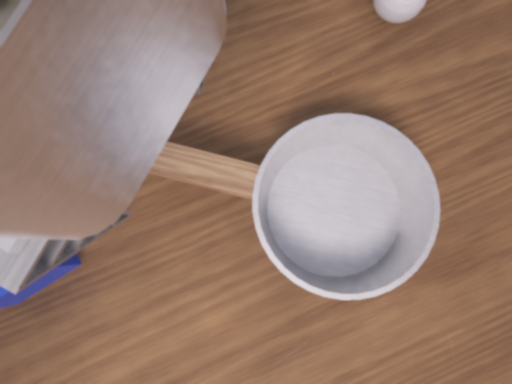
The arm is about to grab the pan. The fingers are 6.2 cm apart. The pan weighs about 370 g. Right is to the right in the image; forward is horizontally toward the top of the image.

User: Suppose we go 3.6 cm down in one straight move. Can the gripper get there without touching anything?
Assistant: Yes.
